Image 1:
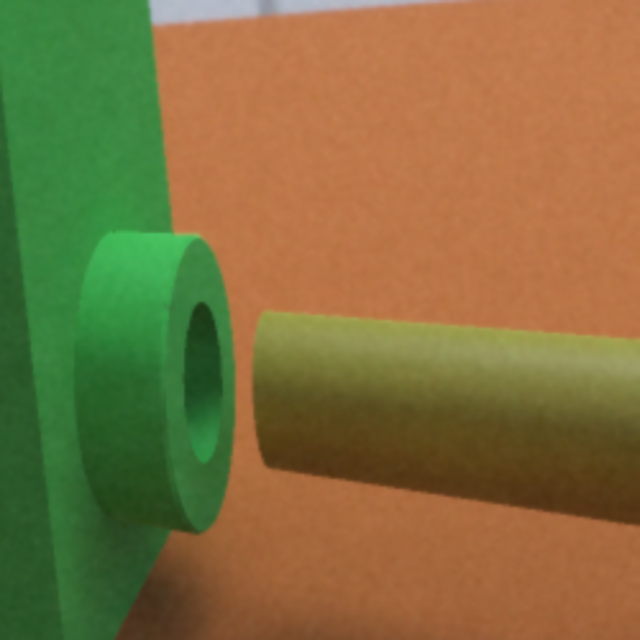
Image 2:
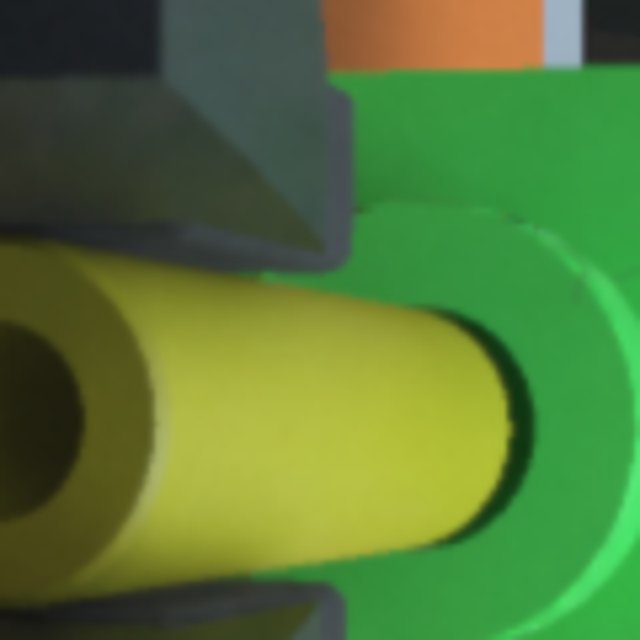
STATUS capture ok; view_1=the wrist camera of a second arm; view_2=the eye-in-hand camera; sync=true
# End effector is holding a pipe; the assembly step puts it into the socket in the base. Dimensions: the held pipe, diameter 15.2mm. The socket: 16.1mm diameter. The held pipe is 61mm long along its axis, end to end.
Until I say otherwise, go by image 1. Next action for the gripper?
It's lined up and straight, so slide it straight in.
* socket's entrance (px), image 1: (203, 380)
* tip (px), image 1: (268, 388)
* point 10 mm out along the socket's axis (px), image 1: (317, 394)
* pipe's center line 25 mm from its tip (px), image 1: (602, 427)
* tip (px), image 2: (390, 428)
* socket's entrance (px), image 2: (414, 427)
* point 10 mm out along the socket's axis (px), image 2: (373, 427)
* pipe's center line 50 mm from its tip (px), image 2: (93, 423)
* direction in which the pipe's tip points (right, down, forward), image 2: [0.27, -0.01, 0.96]
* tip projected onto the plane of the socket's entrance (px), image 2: (413, 428)
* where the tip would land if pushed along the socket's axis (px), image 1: (204, 381)
